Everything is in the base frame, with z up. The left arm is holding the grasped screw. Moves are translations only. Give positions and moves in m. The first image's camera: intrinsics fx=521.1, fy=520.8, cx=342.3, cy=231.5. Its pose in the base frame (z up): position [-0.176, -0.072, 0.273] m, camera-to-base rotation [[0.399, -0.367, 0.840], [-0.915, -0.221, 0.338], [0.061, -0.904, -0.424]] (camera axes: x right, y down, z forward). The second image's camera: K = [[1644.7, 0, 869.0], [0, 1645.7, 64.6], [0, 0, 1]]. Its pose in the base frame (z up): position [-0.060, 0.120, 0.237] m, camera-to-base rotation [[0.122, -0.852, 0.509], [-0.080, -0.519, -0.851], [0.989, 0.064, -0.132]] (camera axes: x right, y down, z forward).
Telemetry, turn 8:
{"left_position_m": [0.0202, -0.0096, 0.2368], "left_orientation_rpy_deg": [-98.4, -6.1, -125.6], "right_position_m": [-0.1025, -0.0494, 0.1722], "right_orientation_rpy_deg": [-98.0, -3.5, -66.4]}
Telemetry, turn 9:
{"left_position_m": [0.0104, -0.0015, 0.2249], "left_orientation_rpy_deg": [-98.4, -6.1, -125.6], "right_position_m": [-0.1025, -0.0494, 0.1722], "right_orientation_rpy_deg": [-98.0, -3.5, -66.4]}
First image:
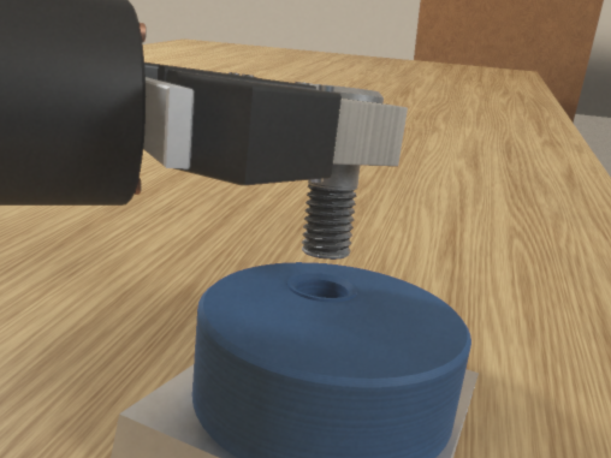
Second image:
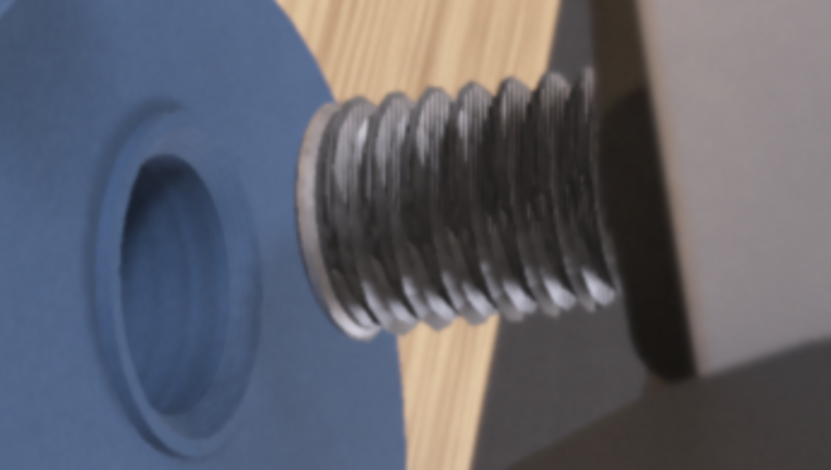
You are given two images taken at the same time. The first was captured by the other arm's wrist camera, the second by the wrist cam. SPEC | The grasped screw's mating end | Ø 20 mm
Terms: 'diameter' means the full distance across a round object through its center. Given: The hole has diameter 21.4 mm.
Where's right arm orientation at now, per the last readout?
[-98.0, -3.5, -66.4]
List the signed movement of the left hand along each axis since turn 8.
[-0.0098, 0.0081, -0.0119]
